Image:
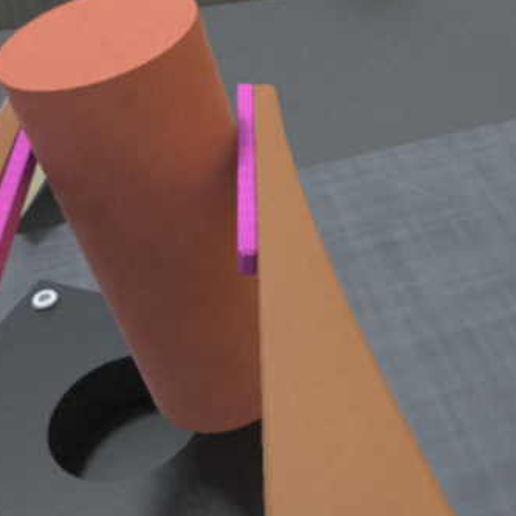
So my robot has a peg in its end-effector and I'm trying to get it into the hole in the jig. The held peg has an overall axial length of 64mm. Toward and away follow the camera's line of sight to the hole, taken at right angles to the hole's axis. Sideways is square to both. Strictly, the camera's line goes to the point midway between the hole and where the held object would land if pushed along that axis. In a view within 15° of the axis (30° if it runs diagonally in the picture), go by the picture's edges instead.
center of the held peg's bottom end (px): [230, 364]
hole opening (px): [126, 413]
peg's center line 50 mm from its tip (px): [133, 123]
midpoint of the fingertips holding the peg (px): [146, 97]
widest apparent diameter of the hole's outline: 166 px
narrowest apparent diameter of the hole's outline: 117 px
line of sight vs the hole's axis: 42°
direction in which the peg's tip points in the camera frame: [0.17, 0.83, 0.53]
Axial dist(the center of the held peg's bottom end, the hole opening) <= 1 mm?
no
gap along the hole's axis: 10.3 mm
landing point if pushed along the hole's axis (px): [238, 405]
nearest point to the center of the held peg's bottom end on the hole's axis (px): [114, 372]
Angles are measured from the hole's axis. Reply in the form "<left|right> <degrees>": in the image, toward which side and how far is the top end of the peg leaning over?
left 7
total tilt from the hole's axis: 8°
